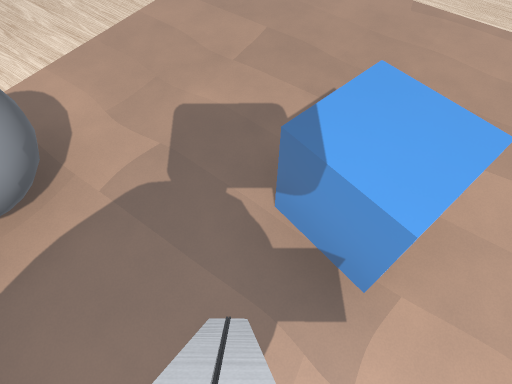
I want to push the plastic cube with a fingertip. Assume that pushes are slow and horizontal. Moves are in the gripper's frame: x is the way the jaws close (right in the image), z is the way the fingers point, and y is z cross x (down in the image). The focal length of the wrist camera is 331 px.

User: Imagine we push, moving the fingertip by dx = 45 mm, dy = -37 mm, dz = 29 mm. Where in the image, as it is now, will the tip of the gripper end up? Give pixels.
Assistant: (348, 201)

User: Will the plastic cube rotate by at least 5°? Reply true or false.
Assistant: false
